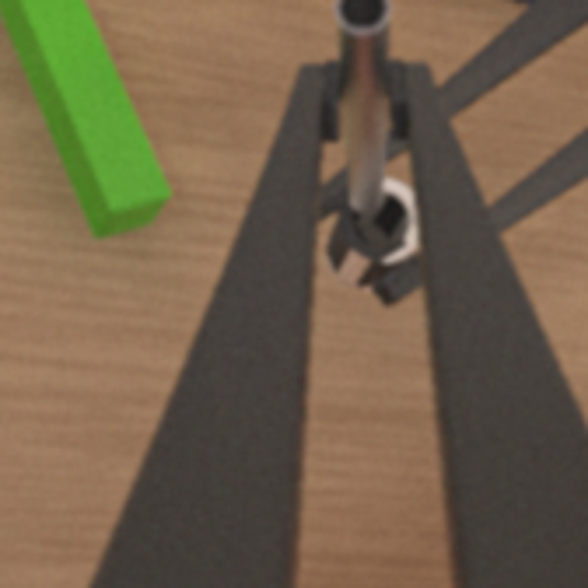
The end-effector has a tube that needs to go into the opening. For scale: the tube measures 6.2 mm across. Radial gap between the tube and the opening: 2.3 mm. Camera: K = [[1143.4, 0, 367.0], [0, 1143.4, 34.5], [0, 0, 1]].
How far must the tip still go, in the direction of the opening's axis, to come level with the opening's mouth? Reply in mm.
Unclear when looking along the axis: roughly 0 to 4 mm. A look from the side would settle it.

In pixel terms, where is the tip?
[366, 196]

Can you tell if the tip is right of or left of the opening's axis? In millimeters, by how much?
left, 2.8 mm

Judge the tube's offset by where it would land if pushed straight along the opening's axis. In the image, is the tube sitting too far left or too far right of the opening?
Left

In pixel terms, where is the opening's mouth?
[381, 219]

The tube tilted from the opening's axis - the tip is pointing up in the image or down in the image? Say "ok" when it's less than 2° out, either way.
ok

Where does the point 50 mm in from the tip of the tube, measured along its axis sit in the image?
[365, 115]

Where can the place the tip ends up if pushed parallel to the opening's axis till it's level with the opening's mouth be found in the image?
[366, 197]

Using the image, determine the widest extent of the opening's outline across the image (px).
59 px

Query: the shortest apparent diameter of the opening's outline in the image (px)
57 px

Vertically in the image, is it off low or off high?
High

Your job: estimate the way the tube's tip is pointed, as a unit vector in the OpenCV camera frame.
[0.00, 0.36, 0.93]

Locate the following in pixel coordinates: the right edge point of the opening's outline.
[410, 220]

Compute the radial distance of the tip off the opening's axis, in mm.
4.9 mm
